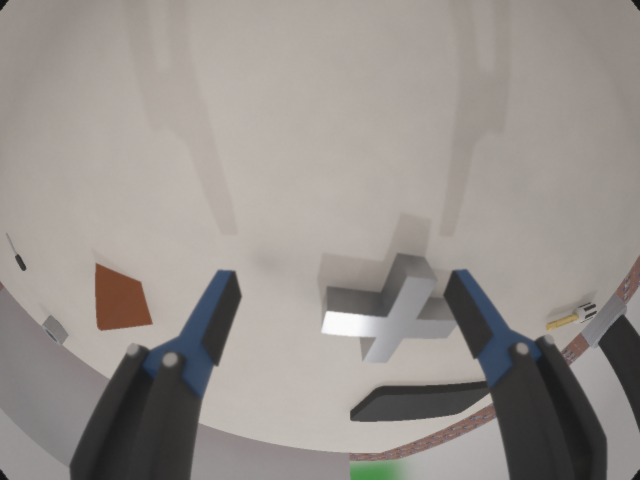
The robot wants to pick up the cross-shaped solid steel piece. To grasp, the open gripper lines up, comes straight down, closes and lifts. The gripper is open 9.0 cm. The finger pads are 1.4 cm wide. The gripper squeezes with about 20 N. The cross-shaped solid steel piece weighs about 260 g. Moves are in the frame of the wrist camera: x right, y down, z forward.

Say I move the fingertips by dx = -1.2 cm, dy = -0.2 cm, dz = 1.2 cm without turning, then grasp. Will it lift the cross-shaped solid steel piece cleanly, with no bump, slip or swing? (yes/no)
no
